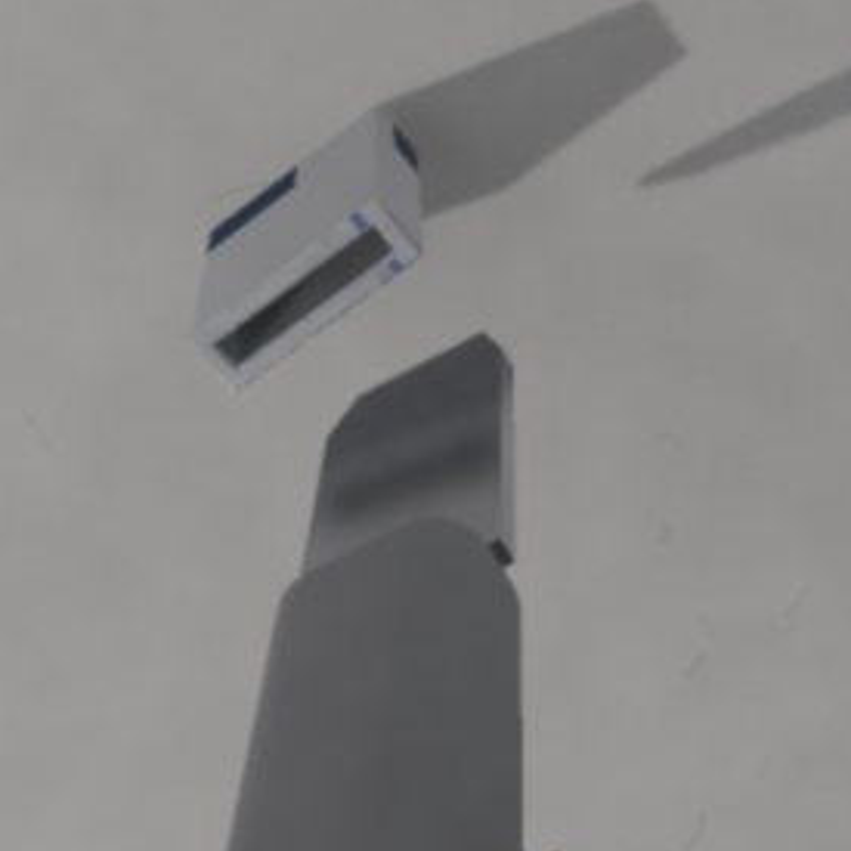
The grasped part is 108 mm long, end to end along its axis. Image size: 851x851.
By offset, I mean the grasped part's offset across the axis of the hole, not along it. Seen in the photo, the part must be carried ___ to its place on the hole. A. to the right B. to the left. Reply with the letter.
B
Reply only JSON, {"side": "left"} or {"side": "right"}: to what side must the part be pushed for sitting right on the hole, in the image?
{"side": "left"}
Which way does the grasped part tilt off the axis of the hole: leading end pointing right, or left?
Right
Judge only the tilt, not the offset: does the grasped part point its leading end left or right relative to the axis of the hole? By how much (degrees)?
Right, 3°
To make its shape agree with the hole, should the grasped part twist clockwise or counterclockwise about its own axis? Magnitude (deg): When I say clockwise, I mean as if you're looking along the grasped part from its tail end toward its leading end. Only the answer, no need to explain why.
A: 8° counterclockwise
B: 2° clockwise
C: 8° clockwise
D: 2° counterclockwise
A
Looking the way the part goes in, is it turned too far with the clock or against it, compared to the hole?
With it
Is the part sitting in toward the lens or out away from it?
out
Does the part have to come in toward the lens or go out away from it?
in
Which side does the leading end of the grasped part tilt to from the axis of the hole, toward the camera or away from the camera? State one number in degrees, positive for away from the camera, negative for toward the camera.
1
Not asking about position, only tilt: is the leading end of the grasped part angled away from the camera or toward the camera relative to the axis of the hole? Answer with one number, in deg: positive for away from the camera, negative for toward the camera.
1
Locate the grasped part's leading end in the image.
(422, 368)
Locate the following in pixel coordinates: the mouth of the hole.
(304, 299)
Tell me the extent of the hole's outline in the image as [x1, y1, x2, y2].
[215, 226, 395, 368]
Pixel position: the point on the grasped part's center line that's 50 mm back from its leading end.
(395, 639)
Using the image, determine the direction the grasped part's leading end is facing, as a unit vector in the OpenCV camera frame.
[0.09, -0.41, 0.91]
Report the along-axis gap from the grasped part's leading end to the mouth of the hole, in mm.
1.8 mm
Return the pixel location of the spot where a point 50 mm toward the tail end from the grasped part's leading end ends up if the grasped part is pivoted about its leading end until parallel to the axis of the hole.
(439, 655)
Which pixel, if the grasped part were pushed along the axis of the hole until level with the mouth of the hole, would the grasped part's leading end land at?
(422, 360)
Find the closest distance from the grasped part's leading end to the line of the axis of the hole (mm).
12.3 mm
